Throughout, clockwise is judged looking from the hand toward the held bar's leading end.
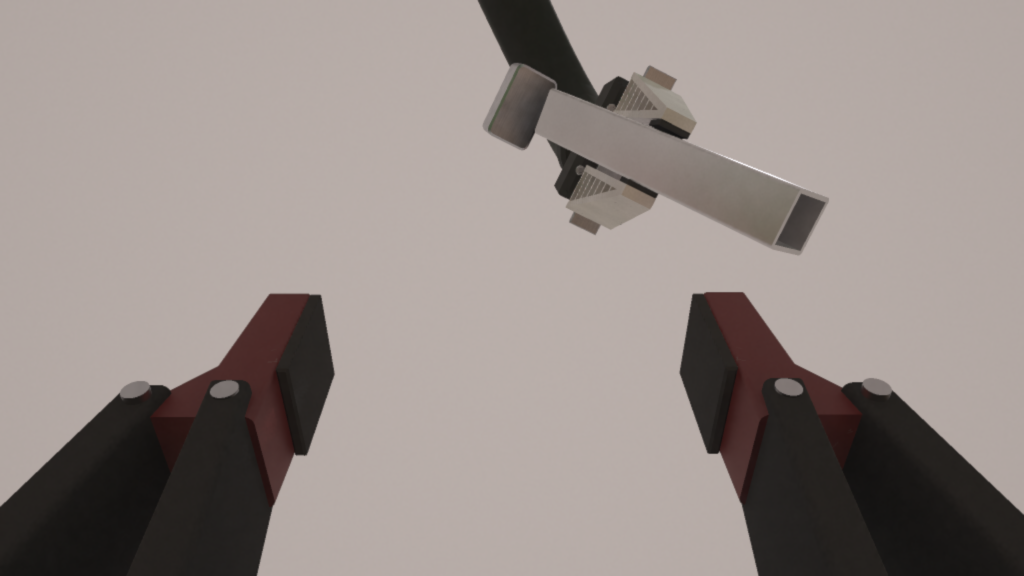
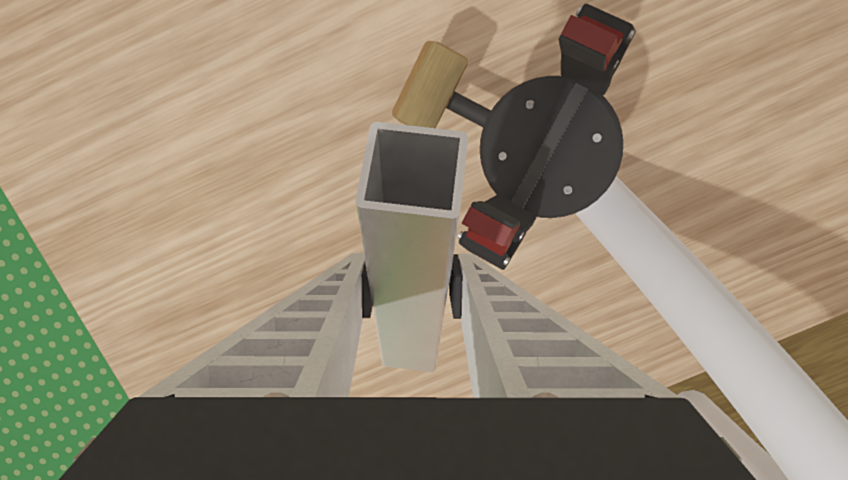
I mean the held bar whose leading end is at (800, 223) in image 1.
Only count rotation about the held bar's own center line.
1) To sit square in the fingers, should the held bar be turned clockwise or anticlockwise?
Anticlockwise

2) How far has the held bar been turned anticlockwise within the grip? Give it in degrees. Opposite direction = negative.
-7

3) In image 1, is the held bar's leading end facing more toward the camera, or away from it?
Toward
